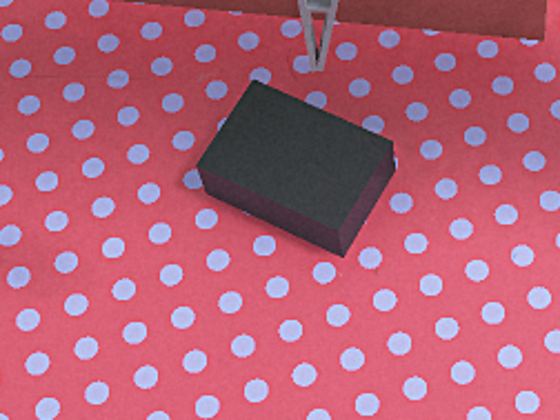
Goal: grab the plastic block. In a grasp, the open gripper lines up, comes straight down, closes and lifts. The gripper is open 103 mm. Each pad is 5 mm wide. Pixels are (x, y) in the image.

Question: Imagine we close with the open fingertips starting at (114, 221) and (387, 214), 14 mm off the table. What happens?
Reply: It slips out as the fingers close.
